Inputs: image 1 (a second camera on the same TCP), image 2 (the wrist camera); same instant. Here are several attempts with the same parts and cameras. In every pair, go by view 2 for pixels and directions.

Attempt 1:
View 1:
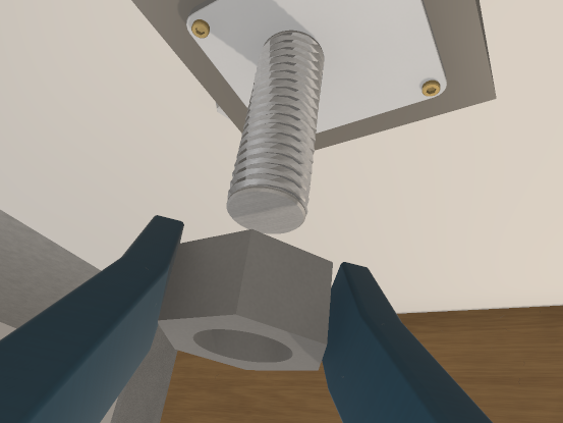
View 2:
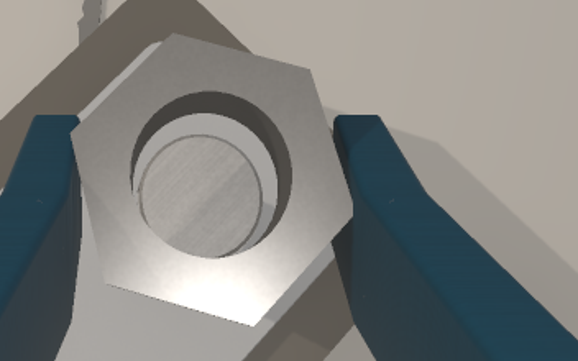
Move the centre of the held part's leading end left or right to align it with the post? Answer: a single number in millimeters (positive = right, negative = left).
0.0
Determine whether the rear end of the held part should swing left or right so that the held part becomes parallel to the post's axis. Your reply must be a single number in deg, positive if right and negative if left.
0
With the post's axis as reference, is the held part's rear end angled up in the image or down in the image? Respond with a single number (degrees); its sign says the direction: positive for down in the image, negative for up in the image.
0
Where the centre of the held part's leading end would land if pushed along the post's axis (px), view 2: (200, 196)

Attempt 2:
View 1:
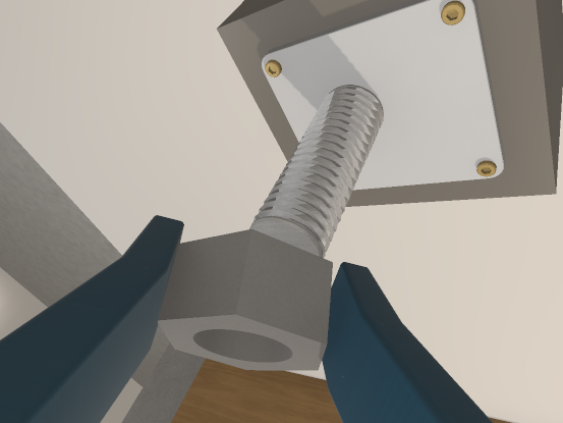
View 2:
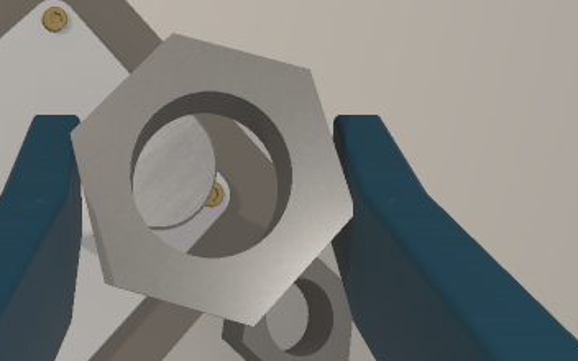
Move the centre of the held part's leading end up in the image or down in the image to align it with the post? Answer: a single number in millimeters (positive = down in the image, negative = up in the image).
-5.4
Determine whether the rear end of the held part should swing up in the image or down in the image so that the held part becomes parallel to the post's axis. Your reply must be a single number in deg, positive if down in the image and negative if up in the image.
6
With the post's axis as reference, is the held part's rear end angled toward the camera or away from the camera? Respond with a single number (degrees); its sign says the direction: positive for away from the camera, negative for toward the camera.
-16
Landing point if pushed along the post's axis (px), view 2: (179, 190)

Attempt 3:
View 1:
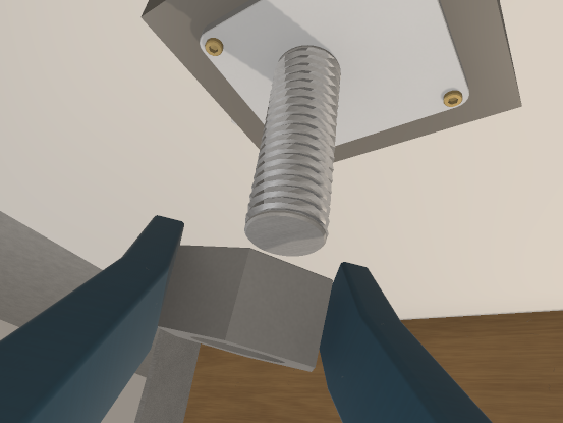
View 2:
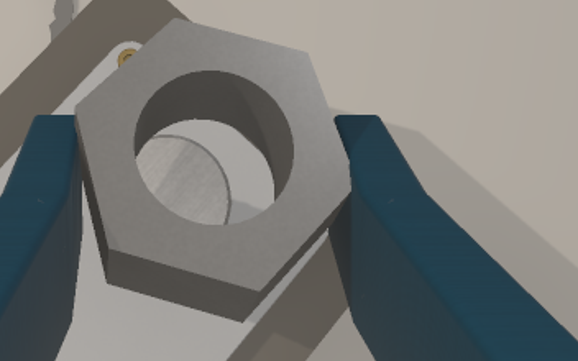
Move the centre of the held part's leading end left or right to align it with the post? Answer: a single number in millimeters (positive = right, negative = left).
-5.8
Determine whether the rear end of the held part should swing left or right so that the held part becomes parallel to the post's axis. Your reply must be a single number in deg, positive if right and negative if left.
-3
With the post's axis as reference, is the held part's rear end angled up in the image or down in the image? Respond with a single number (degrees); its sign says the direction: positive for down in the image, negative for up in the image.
-13
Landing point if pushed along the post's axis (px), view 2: (199, 195)

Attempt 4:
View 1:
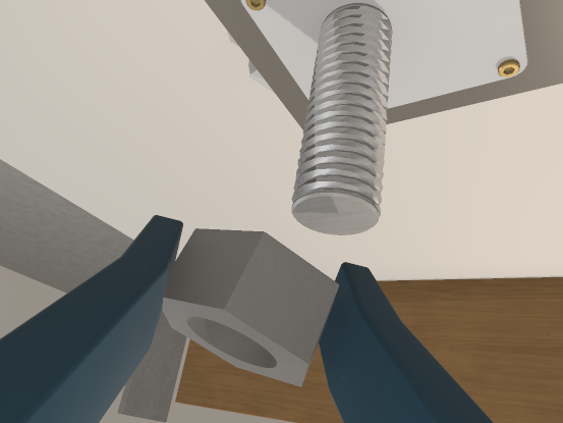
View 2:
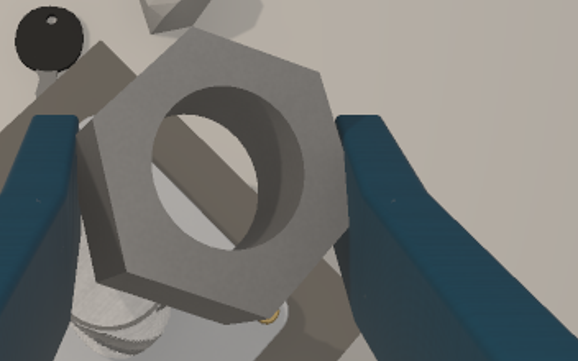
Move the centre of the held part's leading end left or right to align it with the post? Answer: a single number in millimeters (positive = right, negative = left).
-14.1
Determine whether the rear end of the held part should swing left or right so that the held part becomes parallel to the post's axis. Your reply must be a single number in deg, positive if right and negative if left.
-15
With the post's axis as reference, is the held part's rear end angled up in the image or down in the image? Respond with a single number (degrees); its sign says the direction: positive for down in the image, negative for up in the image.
3
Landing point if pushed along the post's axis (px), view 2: (187, 206)

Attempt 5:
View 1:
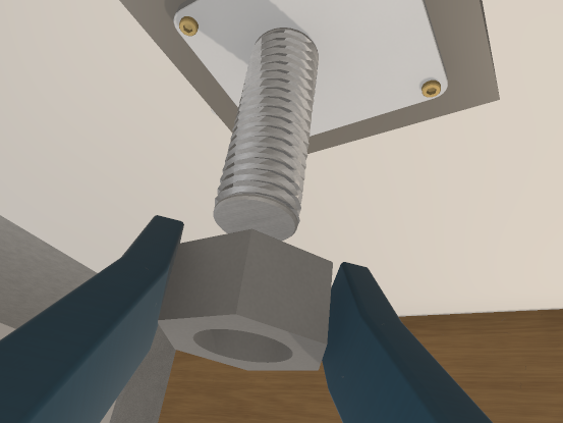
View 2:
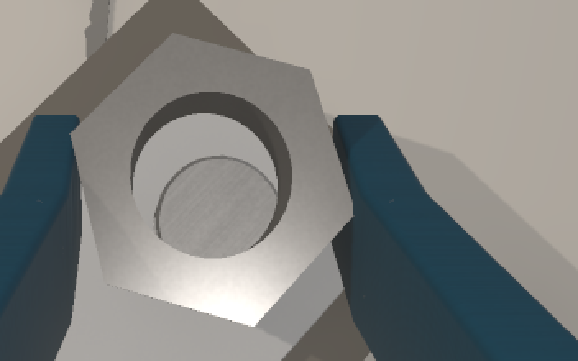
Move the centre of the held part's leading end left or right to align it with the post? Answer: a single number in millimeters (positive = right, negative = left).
3.2
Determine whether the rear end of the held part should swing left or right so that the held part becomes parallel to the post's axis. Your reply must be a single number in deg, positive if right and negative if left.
0
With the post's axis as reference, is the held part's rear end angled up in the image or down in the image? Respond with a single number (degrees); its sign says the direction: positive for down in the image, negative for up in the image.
0
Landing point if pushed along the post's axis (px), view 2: (202, 193)

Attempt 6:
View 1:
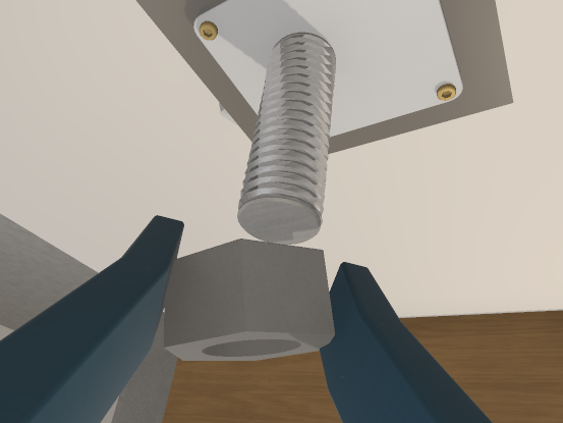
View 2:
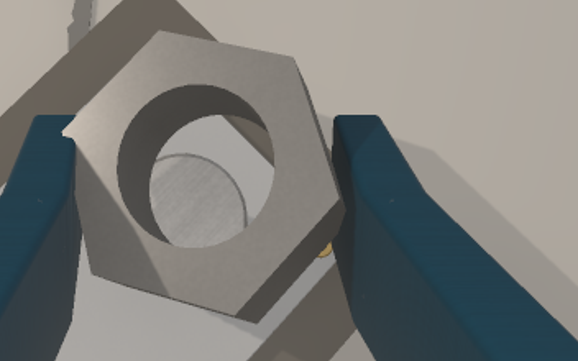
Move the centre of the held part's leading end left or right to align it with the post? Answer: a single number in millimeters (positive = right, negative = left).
-5.8
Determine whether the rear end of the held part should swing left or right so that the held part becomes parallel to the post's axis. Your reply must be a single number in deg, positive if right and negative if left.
14
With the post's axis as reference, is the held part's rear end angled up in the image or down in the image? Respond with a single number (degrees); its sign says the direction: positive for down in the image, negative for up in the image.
-4
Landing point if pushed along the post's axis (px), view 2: (215, 194)
